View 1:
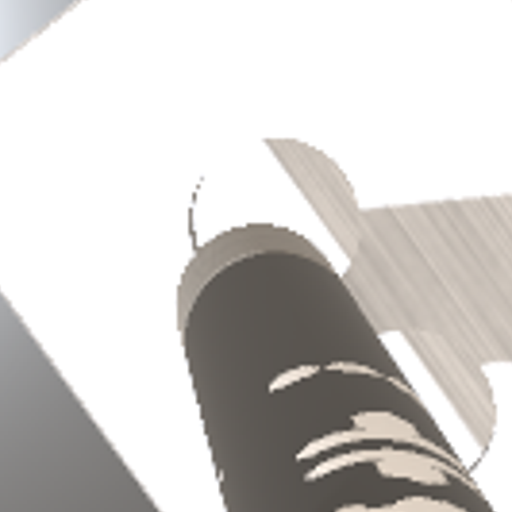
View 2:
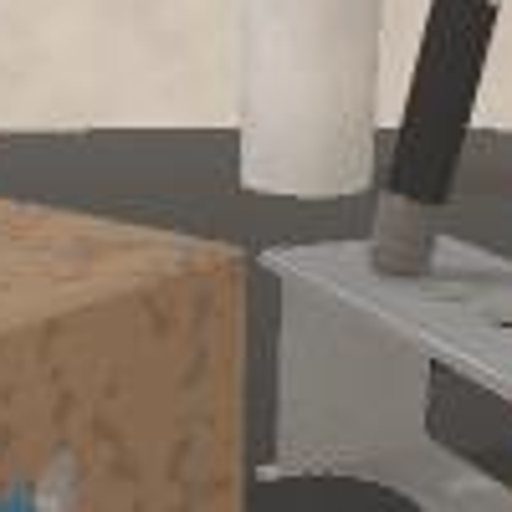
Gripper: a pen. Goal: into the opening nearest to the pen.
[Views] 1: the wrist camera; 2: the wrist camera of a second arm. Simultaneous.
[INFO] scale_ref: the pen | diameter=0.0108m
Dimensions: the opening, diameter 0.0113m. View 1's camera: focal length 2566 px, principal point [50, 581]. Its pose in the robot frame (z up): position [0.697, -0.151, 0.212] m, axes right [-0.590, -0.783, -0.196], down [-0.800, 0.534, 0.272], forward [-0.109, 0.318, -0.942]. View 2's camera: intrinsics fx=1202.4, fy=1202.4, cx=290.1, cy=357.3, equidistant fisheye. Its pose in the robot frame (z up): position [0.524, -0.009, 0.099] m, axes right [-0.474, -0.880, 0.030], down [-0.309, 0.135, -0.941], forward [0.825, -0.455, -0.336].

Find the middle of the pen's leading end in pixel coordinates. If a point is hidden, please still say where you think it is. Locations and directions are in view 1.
[256, 303]
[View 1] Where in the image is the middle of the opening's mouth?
[273, 223]
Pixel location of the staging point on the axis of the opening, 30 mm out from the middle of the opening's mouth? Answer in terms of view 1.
[210, 301]
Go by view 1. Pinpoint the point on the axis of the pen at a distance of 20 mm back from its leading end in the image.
[283, 363]
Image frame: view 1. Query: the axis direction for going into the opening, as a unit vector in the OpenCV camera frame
[0.20, -0.27, 0.94]
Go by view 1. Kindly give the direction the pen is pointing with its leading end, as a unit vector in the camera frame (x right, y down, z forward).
[0.00, -0.28, 0.96]
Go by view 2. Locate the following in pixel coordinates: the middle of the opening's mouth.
[403, 266]
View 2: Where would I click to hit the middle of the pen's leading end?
[396, 268]
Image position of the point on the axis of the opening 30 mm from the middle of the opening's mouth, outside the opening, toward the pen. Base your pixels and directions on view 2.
[412, 93]
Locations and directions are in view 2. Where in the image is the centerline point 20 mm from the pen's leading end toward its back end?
[426, 154]
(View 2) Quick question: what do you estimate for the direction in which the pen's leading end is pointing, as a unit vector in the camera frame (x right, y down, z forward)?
[-0.22, 0.91, 0.36]
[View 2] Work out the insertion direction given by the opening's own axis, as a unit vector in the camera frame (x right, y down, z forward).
[-0.03, 0.94, 0.34]
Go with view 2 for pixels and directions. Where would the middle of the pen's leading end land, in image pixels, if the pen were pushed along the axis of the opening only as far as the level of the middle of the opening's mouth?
[396, 274]
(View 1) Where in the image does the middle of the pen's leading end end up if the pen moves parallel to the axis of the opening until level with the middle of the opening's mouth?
[258, 300]
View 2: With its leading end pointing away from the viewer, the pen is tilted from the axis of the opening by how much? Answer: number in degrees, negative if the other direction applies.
0.6
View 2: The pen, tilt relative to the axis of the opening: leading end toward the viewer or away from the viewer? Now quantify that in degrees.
0.6° away
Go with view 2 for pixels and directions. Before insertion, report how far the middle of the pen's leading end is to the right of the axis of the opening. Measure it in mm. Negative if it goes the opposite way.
-1.1
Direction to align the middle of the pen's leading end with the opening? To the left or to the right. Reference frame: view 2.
right
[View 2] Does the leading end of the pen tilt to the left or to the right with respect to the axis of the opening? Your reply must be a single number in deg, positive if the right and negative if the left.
-11.3
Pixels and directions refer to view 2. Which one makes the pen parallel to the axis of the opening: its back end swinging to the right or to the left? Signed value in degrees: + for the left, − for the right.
11.3
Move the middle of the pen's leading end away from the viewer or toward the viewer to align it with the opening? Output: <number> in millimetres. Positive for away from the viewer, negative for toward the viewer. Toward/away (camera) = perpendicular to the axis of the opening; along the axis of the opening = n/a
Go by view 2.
5.1
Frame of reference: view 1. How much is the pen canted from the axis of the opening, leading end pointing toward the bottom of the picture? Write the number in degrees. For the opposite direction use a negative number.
0.0
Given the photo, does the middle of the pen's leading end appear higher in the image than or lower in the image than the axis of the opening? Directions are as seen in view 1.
lower
